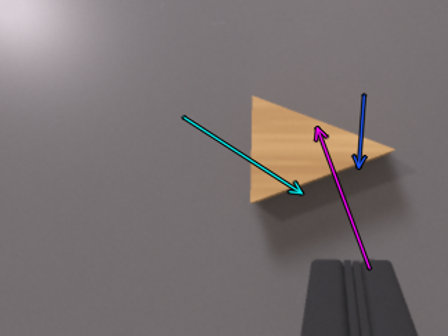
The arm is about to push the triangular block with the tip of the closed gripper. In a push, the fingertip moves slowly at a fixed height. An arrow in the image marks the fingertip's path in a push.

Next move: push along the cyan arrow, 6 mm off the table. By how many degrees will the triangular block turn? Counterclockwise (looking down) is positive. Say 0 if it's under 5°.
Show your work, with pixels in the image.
The push goes from [183, 117] to [301, 193].
In the image, it goes mostly right.
The center of mass is at [299, 151].
The push's line passes below the center of mass.
Pushing right, below the center of mass, turns it counterclockwise.
Answer: 32
